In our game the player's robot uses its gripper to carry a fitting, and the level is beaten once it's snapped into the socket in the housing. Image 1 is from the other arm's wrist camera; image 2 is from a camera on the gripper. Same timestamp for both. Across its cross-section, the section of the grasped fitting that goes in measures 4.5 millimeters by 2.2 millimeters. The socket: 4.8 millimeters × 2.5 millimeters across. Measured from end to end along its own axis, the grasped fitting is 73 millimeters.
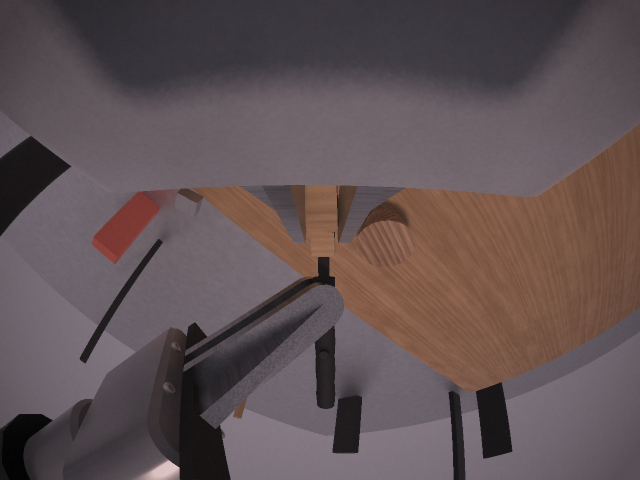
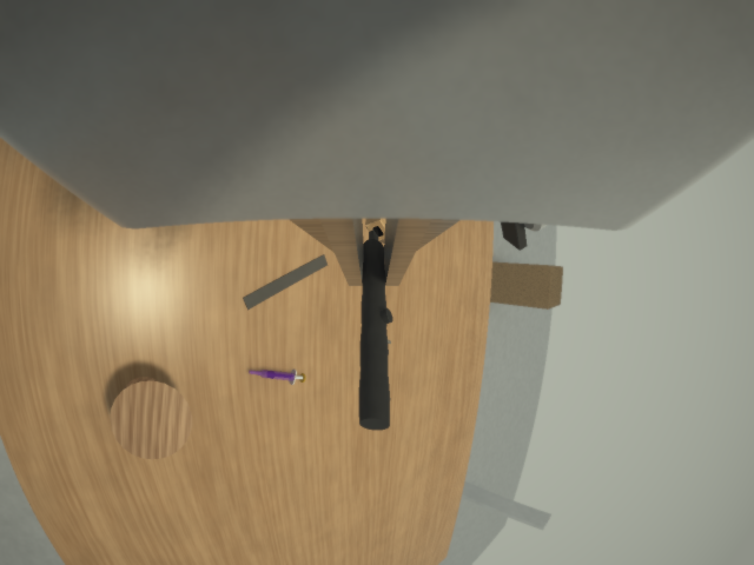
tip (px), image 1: (323, 257)
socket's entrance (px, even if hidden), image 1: (323, 254)
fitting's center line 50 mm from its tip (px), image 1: (325, 365)
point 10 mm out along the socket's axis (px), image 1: (324, 278)
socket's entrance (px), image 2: (378, 231)
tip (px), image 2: (373, 234)
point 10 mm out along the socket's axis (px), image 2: (376, 248)
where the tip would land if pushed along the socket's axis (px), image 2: (374, 232)
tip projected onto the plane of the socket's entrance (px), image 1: (323, 253)

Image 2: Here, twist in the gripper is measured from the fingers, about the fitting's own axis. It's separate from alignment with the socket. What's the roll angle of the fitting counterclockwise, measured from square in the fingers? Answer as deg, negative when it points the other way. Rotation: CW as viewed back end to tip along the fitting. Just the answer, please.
30

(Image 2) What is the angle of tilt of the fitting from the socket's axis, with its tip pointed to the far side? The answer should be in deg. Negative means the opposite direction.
4

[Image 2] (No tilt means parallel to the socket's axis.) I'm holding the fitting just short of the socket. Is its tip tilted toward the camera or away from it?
Away from the camera.

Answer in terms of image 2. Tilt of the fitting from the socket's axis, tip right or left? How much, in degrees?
left, 4 degrees

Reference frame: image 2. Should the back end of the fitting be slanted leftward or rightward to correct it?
It should be slanted leftward.

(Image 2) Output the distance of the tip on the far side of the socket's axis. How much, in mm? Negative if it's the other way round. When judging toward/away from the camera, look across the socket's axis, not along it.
0.7
